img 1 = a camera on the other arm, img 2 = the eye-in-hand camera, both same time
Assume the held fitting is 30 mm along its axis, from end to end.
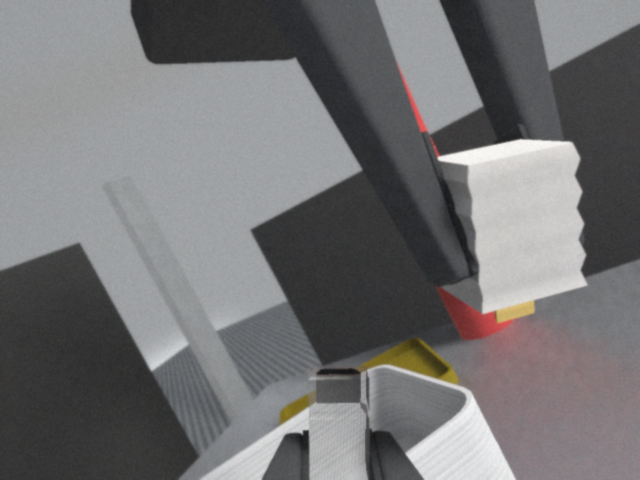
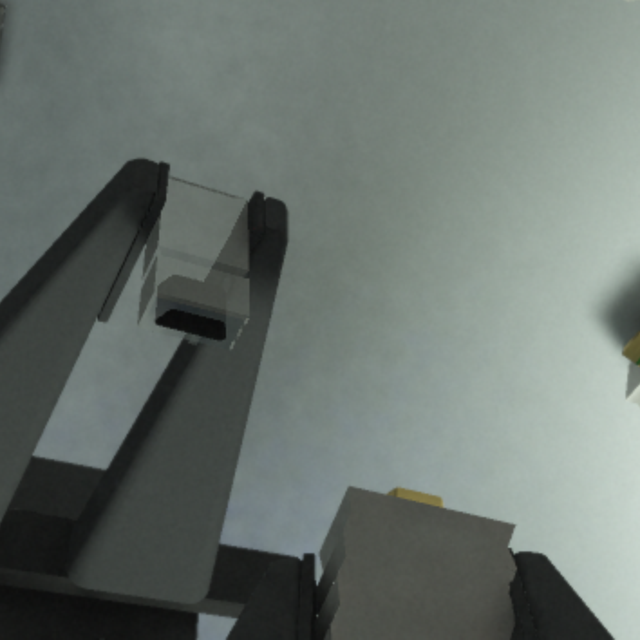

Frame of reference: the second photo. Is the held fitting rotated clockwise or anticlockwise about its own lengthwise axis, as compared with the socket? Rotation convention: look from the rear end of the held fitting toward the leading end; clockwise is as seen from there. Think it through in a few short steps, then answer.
Across its leading end, its midline runs from (387, 489) to (446, 503)
Matched to the socket, that would run from (389, 486) to (443, 506)
So it's rolled about 12° anticlockwise
=> Anticlockwise
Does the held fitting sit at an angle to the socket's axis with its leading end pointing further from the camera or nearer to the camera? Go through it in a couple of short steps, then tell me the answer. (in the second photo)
If it were straight, the held fitting would be seen about 56° from end-on
It's seen about 57° from end-on
Its rear end leans 57 - 56 = 1° further from the camera, so its leading end points nearer to the camera
=> Nearer
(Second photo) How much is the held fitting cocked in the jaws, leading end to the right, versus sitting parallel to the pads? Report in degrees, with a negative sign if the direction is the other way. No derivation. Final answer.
7
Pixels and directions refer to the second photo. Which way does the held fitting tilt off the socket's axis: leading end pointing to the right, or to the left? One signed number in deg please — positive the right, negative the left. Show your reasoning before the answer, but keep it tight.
Leading end at (416, 496)
10 mm back along its center line: (411, 572)
If it were straight, that would be at (429, 571)
The difference has a component of 17.5 px to the left
At about 8.7 px/mm, that's 17.5 / 8.7 = 2.0 mm
Its rear end leans asin(2.0 / 10) = 12° that way, so its leading end points to the right
=> 12
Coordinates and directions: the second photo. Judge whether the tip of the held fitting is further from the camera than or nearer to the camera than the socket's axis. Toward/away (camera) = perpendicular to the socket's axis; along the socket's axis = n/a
Further
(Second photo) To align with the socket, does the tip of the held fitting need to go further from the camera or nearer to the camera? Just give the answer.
Nearer
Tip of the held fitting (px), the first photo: (512, 315)
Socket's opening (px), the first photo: (338, 371)
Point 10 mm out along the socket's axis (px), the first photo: (337, 321)
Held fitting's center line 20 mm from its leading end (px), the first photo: (502, 209)
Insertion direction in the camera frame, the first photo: [0.01, 0.99, 0.13]
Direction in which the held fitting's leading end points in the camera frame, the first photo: [0.17, 0.95, 0.25]
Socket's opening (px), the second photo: (193, 324)
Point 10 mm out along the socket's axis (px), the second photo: (190, 390)
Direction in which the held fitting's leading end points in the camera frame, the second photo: [0.10, -0.65, 0.75]
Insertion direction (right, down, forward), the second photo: [-0.11, -0.63, 0.77]
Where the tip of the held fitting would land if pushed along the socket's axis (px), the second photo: (403, 415)
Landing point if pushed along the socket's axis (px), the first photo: (510, 381)
